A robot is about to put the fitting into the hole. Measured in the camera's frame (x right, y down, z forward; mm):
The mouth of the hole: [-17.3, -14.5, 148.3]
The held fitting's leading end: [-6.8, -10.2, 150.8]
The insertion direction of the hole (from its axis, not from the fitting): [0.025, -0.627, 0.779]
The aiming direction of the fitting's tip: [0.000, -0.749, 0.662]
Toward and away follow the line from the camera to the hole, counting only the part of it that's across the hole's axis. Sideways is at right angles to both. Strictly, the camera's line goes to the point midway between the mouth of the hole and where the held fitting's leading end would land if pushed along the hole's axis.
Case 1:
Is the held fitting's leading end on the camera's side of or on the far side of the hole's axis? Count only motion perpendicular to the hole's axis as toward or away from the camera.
far side
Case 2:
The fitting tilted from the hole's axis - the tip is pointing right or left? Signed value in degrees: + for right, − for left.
-3
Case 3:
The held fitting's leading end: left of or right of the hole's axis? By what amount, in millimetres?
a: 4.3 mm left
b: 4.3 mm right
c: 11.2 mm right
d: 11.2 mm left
c
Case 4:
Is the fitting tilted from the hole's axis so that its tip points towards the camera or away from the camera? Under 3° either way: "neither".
towards
